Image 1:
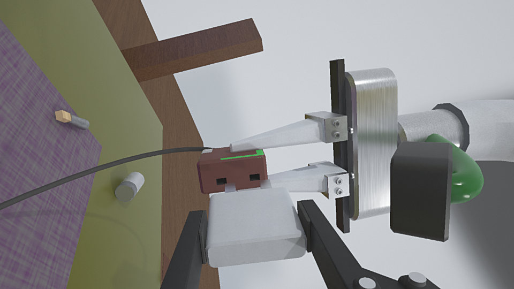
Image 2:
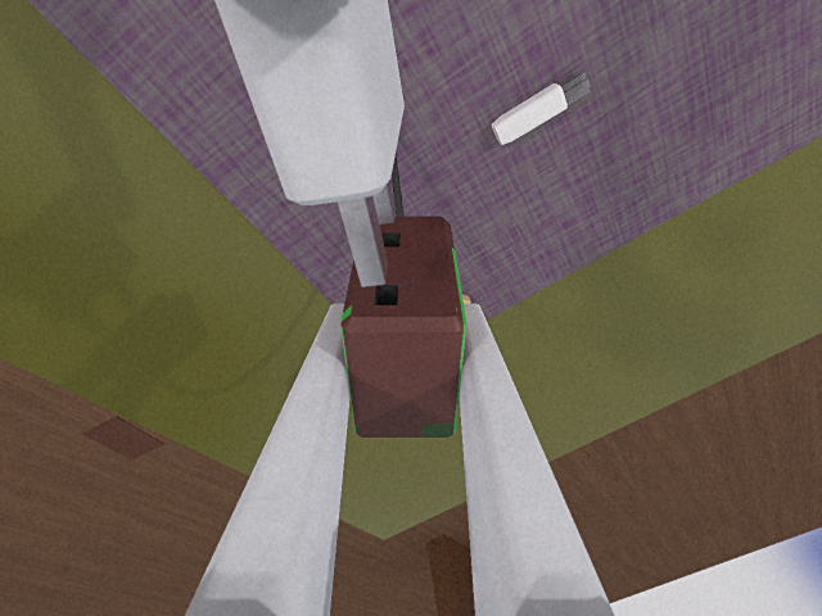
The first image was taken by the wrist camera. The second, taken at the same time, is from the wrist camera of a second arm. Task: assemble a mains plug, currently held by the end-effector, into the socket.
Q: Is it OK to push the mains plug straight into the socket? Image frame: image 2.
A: Not yet. Swing the mains plug's rear end 9° right, pivoting on its leading end. Move the mains plug 0.13 cm right and 0.56 cm farther from the camera. Then slide it straight in.
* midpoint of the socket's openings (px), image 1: (238, 179)
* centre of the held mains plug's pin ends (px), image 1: (247, 183)
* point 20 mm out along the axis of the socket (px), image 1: (238, 190)
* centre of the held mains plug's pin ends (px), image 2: (381, 245)
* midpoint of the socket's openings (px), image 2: (388, 264)
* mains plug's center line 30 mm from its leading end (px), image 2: (340, 69)
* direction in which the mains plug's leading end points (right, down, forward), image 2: [0.16, 0.78, 0.61]
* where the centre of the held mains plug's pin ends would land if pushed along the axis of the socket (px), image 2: (383, 279)
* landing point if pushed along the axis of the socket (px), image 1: (246, 179)
